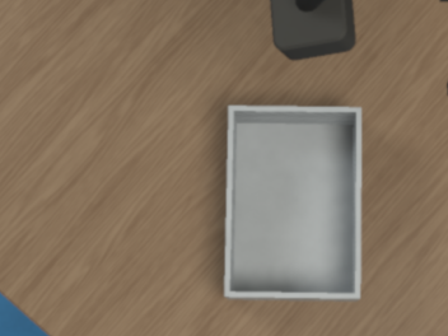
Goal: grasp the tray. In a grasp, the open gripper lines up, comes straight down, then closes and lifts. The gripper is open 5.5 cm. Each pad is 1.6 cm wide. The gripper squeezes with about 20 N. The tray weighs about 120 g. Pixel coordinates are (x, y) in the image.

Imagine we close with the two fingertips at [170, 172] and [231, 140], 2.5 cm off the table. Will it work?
No.
